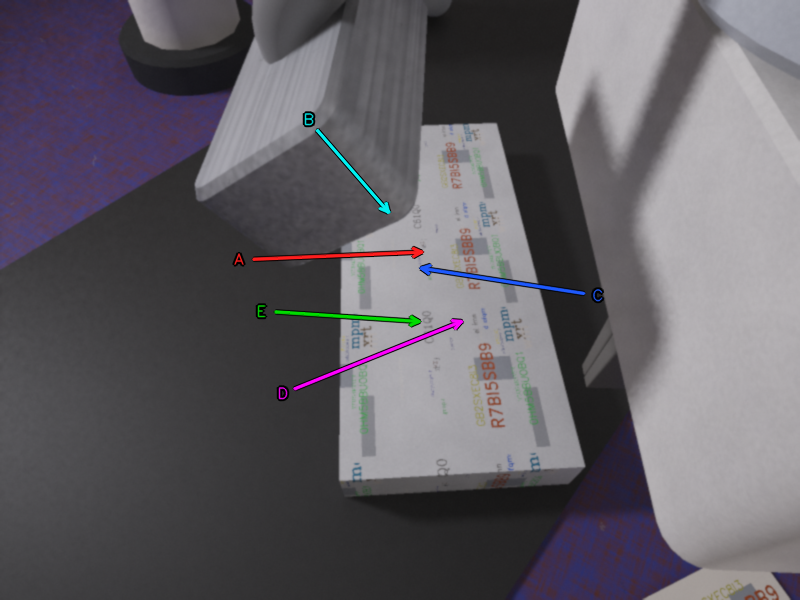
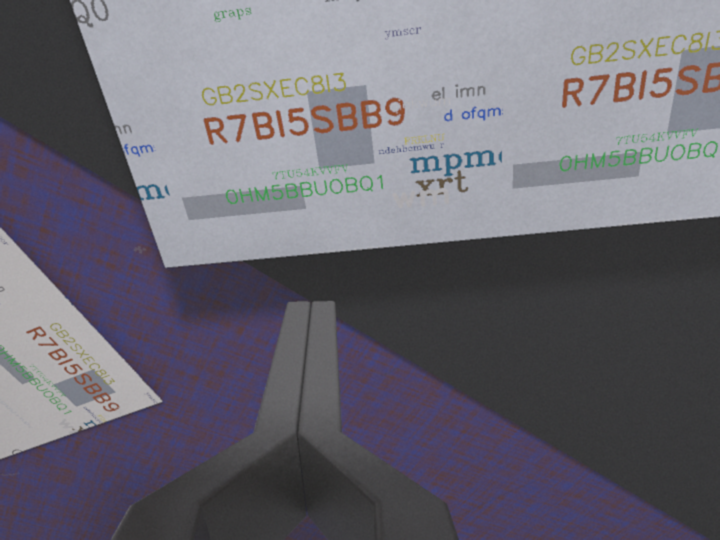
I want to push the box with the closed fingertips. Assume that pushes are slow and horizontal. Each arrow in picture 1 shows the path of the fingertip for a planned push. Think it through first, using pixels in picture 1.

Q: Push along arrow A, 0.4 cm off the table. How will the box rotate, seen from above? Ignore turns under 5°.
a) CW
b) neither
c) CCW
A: Center of mass: [435, 273]
Path: [253, 259] to [421, 252]
Looking along the push, its line passes 1.8 cm left of the center of mass.
Pushing on the left turns it clockwise.
Answer: a
